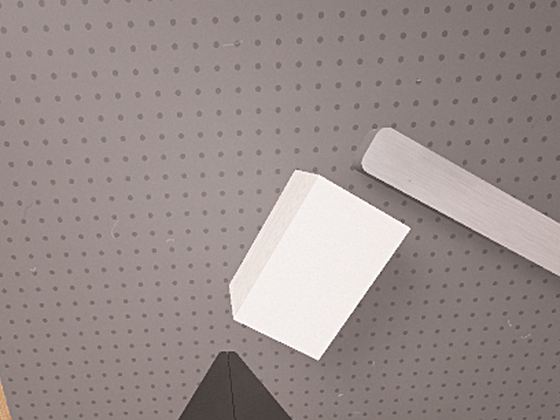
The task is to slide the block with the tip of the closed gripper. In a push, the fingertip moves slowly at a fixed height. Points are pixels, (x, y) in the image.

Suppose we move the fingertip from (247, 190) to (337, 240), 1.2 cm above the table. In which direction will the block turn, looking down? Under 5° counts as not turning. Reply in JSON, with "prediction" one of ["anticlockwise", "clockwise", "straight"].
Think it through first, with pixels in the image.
In the image, it goes mostly right.
The center of mass is at (306, 261). Projected to the push's height, it's at (301, 255).
The push's line passes above the center of mass.
Pushing right, above the center of mass, turns it clockwise.
Answer: {"prediction": "clockwise"}
